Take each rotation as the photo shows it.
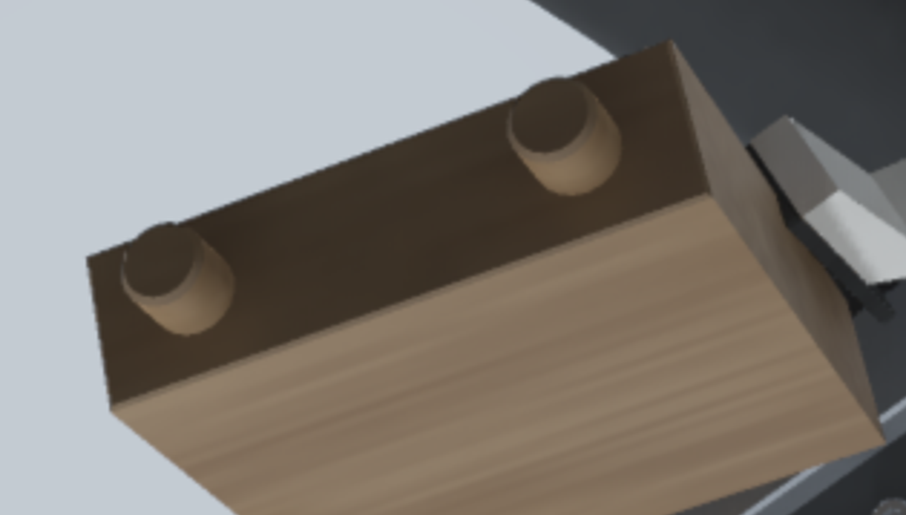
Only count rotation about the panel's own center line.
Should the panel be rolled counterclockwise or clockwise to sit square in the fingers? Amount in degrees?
counterclockwise, 16.6°
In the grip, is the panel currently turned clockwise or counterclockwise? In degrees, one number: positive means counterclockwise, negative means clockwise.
-16.6
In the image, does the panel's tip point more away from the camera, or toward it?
toward
